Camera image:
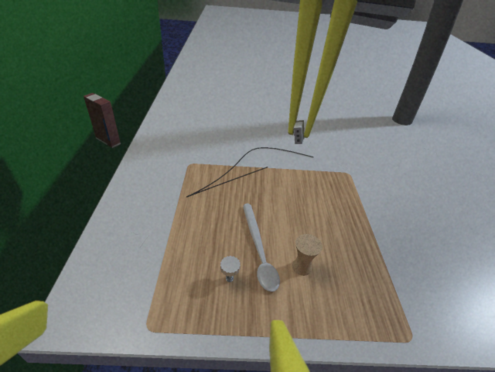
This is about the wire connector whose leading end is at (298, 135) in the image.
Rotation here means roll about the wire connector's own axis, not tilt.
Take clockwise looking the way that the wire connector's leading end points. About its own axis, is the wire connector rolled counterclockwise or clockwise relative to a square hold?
Clockwise
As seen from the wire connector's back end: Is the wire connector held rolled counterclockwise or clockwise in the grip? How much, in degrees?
14° clockwise
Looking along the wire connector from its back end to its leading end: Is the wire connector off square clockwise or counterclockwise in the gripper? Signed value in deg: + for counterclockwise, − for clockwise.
-14
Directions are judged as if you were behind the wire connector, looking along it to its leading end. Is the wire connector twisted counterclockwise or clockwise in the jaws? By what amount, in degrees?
14° clockwise
